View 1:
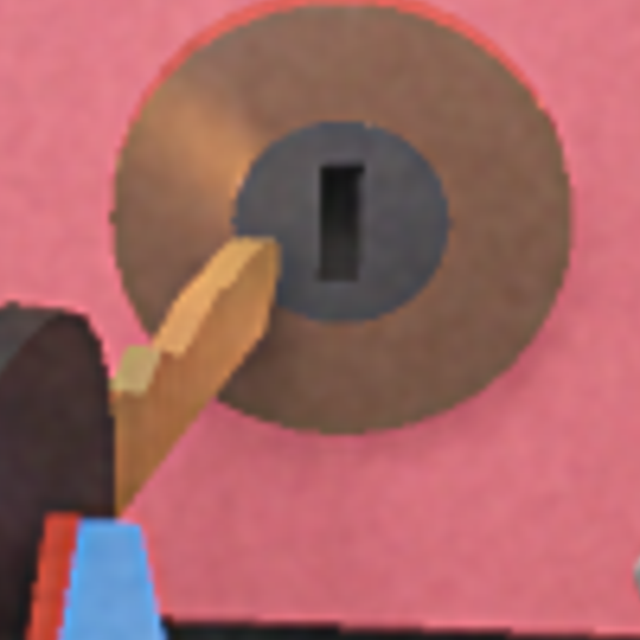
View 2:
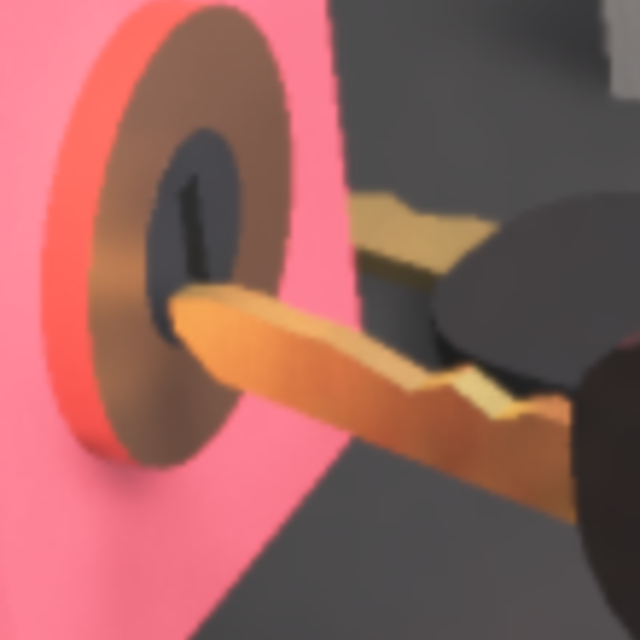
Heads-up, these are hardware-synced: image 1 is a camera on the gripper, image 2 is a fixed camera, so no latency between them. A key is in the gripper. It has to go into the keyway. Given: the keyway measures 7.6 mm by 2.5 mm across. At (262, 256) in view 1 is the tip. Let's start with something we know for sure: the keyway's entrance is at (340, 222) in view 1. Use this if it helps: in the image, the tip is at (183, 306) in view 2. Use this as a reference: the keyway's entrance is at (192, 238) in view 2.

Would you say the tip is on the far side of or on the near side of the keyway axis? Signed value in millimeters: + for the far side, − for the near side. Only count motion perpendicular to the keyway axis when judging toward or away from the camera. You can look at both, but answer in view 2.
-2.9

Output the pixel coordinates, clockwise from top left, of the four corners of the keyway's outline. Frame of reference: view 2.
(195, 171), (208, 282), (190, 303), (177, 192)

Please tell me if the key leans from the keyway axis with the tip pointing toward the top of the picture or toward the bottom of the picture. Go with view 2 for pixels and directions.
Up

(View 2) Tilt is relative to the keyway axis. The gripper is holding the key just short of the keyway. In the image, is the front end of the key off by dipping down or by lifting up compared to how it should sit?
up

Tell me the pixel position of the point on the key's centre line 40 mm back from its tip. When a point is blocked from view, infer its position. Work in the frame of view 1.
(26, 543)

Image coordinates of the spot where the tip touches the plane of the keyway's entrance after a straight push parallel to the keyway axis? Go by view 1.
(262, 247)

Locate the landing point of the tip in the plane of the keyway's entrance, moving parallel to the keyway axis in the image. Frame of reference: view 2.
(162, 302)

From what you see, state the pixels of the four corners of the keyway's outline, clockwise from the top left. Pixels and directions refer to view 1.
(321, 162), (363, 164), (359, 282), (318, 281)

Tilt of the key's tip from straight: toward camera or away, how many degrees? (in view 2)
Away, 14°

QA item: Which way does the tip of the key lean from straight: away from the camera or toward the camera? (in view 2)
The tip leans 14° away from the camera.

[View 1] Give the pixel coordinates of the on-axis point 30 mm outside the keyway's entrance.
(355, 433)

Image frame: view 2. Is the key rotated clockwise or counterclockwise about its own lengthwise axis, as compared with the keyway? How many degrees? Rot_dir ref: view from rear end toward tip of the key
Counterclockwise, 1°
